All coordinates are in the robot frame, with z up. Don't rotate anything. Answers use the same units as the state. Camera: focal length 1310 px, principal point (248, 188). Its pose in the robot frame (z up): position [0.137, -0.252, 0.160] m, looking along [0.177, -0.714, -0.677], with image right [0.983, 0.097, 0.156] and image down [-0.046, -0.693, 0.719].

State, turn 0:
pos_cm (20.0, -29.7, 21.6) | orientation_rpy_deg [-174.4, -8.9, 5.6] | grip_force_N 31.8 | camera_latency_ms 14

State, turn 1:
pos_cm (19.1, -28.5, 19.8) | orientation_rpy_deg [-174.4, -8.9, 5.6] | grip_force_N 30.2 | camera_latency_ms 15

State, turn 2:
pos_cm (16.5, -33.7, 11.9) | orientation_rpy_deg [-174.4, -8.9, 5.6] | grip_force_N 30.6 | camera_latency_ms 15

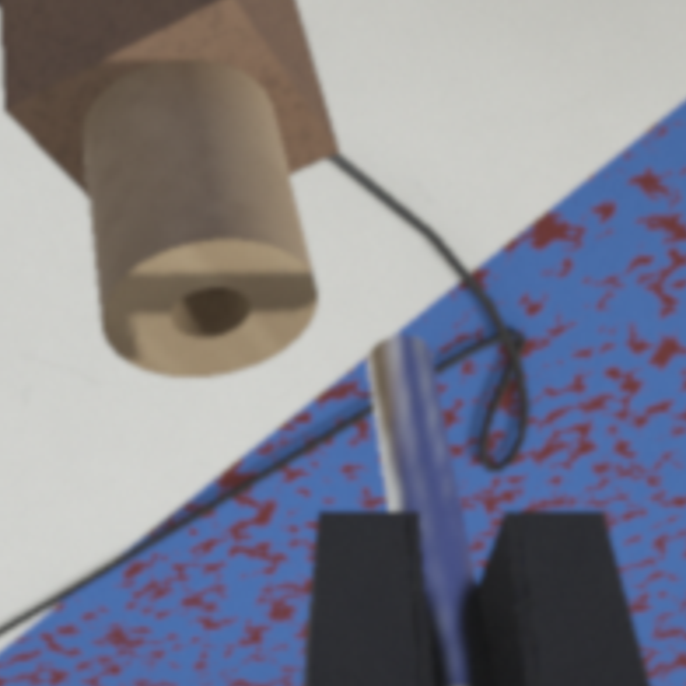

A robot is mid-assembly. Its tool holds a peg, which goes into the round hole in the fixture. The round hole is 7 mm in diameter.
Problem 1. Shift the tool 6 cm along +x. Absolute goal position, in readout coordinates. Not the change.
(22.5, -33.7, 11.9)
